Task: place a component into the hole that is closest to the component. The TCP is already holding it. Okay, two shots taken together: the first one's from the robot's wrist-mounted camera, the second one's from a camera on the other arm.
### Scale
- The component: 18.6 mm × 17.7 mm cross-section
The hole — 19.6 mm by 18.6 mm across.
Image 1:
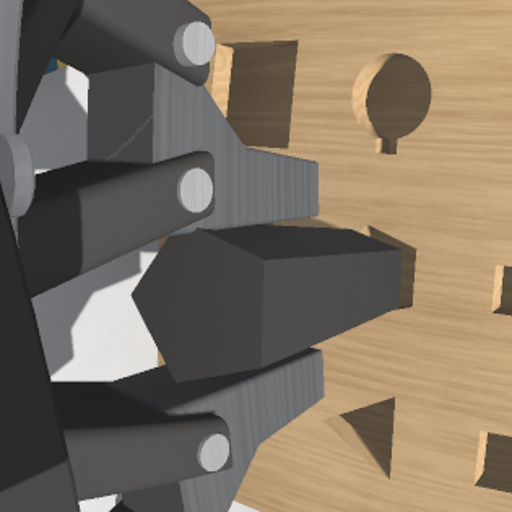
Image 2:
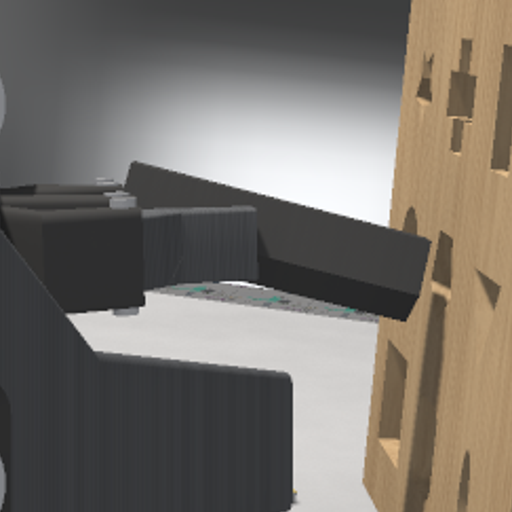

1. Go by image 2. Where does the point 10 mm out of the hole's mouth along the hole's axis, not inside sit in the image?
[394, 270]

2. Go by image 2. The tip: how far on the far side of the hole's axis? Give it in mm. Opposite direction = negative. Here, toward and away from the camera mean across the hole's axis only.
0.0

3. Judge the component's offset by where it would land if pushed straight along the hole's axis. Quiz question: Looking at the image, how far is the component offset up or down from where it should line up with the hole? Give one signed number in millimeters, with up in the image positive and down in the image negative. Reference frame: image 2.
-0.8 mm

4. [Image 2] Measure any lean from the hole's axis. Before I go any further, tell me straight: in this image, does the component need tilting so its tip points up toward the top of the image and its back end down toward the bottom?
Yes

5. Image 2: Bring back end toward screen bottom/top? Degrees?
Toward screen bottom, 10°

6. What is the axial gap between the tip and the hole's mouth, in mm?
5.0 mm

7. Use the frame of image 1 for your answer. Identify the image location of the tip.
[362, 275]

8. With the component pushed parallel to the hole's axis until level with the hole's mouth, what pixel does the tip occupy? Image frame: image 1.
[373, 272]

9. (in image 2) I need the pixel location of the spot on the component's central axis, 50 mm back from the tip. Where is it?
[174, 214]

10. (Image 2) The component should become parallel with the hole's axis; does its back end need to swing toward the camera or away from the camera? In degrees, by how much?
Toward, 4°

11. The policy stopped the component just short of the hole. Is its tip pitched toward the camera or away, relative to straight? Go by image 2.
Its tip is pitched toward the camera.

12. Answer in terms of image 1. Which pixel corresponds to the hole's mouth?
[377, 272]

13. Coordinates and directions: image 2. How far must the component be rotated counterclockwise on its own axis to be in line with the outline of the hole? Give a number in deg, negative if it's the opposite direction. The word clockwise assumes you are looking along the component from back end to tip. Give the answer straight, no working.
-3

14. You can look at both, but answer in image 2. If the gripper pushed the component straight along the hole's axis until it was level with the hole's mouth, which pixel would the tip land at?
[441, 278]

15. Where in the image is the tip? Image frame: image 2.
[418, 276]

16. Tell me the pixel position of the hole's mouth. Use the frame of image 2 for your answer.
[442, 273]
